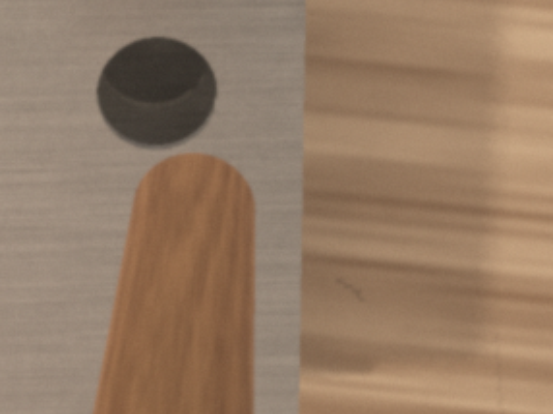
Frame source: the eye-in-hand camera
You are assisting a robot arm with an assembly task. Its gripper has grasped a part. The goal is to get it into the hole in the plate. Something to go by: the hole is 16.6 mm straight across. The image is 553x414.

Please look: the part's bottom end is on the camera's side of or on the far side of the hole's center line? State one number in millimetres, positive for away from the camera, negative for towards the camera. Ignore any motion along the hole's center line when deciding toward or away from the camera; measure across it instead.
0.5
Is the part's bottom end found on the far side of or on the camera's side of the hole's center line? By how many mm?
0.5 mm to the far side
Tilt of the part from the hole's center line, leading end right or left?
Right
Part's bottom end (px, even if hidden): [194, 204]
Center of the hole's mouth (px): [157, 94]
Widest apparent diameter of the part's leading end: 95 px
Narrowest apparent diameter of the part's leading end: 87 px
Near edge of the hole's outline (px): [151, 37]
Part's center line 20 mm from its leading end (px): [186, 282]
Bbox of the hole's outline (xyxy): [97, 37, 217, 149]
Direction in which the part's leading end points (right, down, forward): [0.09, -0.30, 0.95]
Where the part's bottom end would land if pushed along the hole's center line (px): [181, 95]
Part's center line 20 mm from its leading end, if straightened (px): [204, 284]
